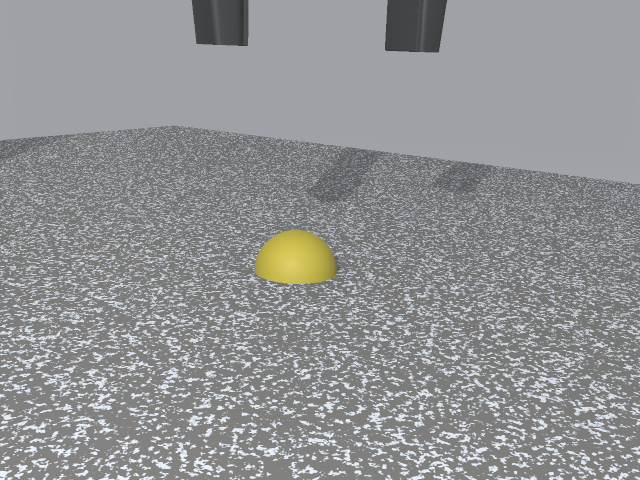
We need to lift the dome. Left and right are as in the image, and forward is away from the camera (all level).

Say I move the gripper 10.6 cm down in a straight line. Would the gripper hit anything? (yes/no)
yes
